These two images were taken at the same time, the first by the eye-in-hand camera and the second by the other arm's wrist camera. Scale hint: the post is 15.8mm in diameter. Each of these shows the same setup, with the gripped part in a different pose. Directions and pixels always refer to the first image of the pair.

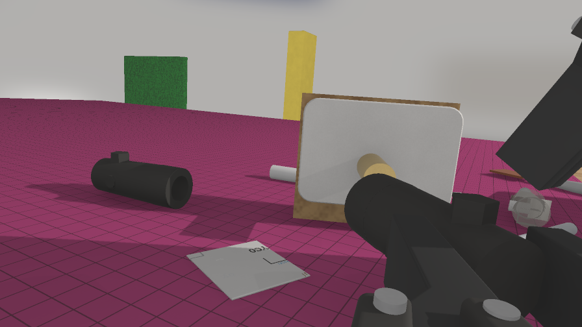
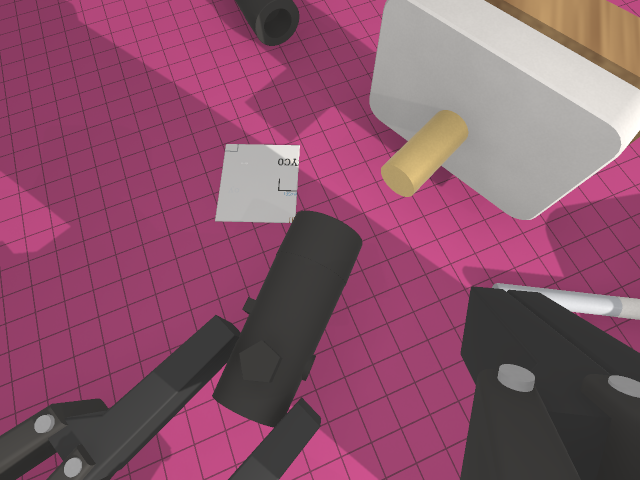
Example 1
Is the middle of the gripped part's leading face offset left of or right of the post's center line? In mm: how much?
6.7 mm left
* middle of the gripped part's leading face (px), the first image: x=374, y=205
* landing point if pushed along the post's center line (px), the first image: x=365, y=187

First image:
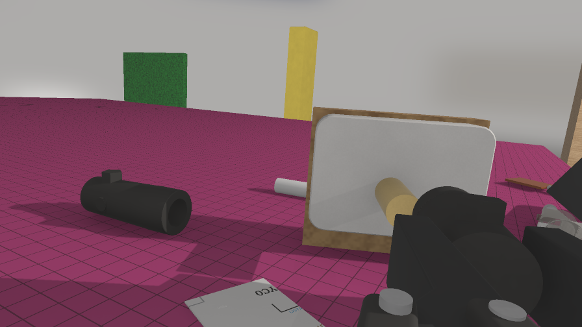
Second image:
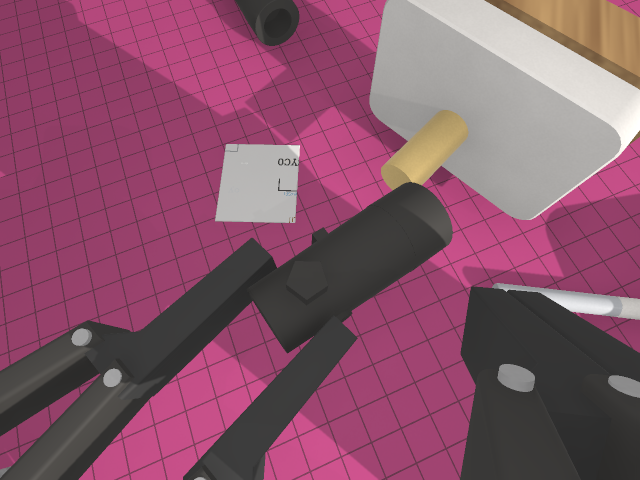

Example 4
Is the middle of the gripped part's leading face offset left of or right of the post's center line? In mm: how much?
16.1 mm right
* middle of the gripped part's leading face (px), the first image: x=446, y=218
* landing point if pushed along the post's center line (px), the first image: x=443, y=215

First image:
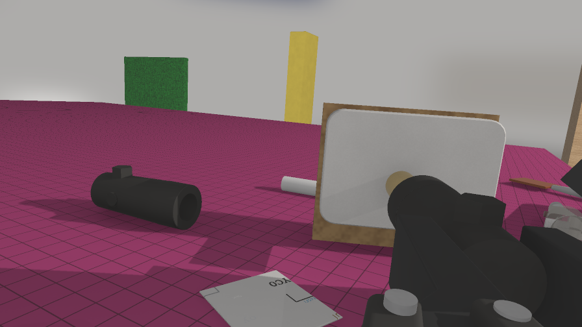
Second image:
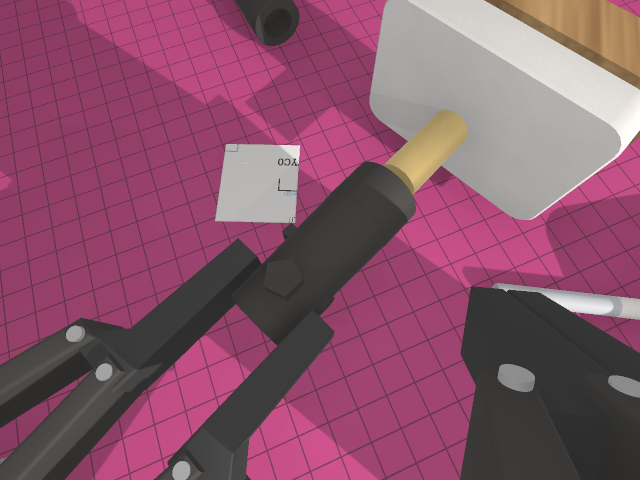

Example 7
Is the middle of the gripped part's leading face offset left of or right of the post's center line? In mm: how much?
0.3 mm left
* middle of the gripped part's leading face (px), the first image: x=420, y=206
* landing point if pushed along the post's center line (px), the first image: x=416, y=203
